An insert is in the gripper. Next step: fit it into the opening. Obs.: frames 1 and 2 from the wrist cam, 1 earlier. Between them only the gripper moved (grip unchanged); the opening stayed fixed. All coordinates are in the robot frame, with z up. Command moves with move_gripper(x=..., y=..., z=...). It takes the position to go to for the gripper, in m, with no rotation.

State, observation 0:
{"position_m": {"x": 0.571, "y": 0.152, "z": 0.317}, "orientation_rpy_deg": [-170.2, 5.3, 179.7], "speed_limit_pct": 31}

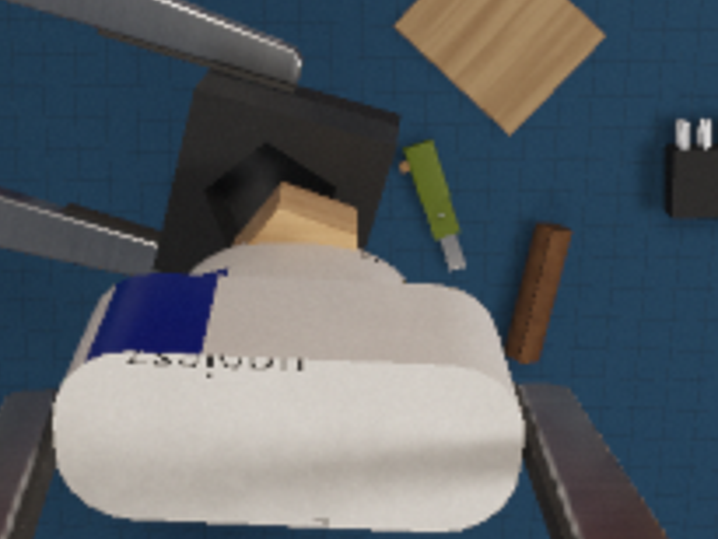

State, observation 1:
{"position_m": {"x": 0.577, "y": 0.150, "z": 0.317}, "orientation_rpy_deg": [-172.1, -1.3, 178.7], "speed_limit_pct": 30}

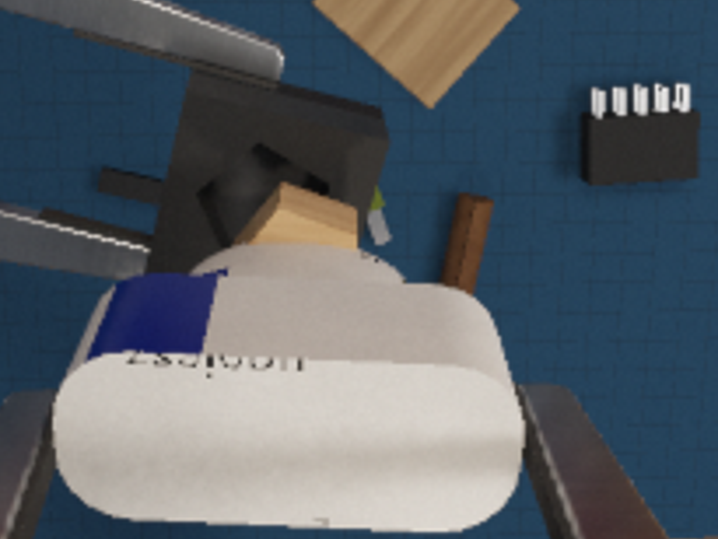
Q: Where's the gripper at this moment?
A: {"x": 0.577, "y": 0.150, "z": 0.317}
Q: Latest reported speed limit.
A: 30%
